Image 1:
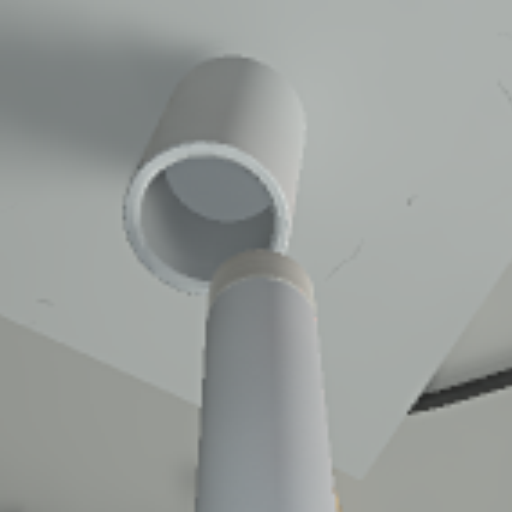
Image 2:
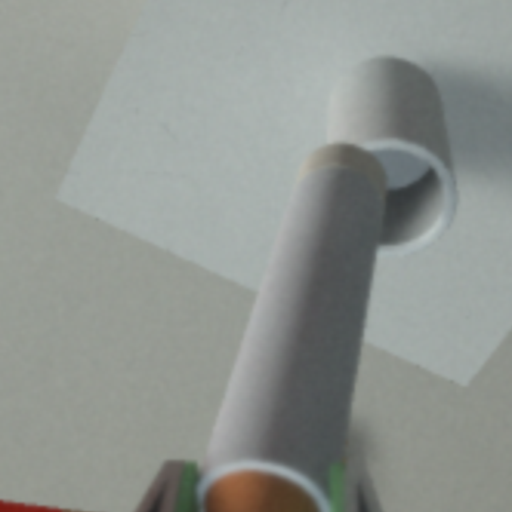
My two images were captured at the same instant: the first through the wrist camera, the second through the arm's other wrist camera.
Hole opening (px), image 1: [206, 222]
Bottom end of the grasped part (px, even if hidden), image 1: [261, 295]
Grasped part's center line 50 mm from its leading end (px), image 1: [264, 469]
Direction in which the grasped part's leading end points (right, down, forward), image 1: [-0.09, -0.54, 0.84]
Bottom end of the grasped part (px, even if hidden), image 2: [343, 181]
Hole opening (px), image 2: [390, 200]
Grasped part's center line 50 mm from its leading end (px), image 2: [306, 328]
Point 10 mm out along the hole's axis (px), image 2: [391, 224]
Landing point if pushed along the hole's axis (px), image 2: [344, 161]
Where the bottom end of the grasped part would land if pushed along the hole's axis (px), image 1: [265, 271]
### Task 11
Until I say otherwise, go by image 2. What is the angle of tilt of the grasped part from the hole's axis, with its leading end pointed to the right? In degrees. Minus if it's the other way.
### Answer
5
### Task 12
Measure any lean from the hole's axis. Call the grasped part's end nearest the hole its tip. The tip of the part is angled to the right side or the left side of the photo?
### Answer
It is angled to the right side.
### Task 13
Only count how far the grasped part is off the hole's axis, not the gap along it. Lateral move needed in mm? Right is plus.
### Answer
9.2 mm
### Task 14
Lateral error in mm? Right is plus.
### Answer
-9.2 mm
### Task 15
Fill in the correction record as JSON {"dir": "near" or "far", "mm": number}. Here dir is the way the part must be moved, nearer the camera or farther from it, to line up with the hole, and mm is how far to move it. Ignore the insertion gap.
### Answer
{"dir": "far", "mm": 9.0}
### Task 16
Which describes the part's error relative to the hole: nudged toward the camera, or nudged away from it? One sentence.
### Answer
It's nudged toward the camera.
